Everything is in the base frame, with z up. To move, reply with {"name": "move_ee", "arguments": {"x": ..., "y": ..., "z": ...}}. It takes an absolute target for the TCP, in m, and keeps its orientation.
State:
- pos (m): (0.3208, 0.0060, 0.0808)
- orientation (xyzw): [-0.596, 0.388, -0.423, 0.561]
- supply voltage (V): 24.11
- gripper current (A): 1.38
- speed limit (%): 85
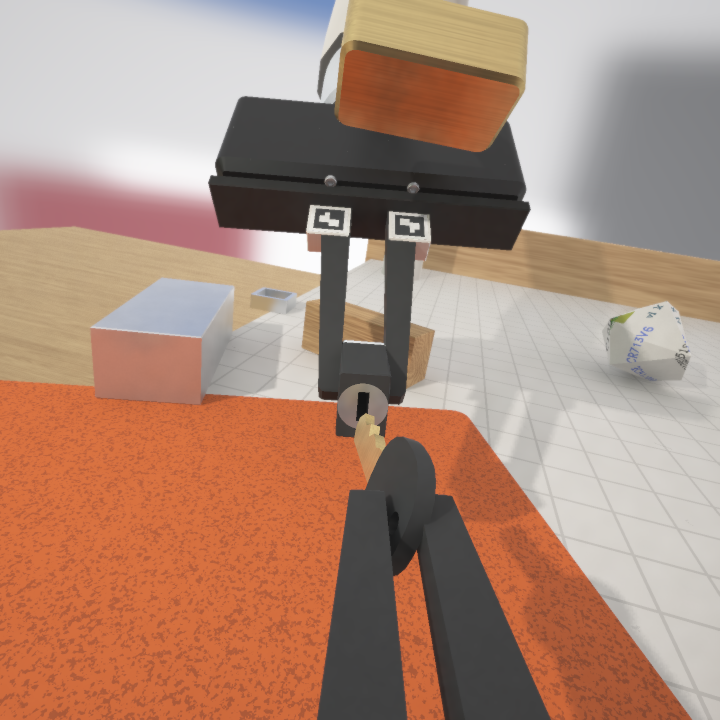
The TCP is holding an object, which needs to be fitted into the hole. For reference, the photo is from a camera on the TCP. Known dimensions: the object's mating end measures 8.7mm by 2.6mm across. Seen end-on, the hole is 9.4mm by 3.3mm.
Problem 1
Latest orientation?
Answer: [-0.596, 0.388, -0.423, 0.561]
